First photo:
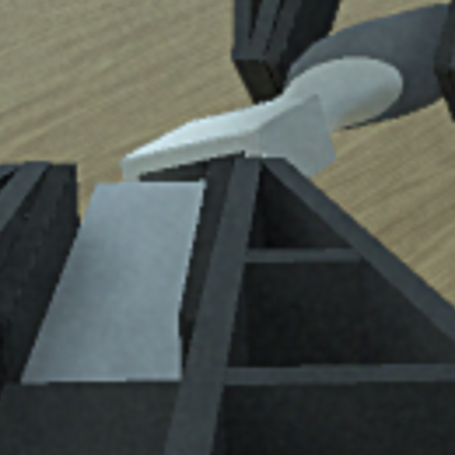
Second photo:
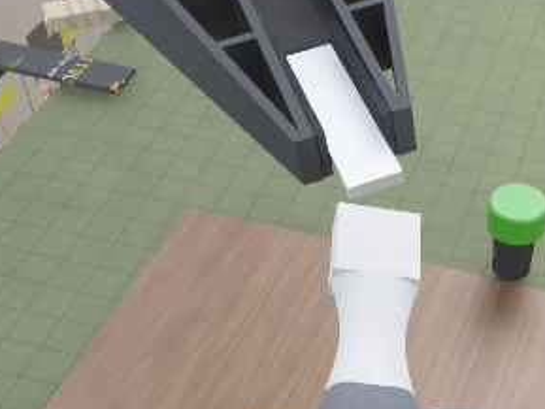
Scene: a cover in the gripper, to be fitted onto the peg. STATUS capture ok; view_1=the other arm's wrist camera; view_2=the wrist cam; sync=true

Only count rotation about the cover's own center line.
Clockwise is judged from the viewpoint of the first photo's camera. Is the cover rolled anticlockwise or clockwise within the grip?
anticlockwise
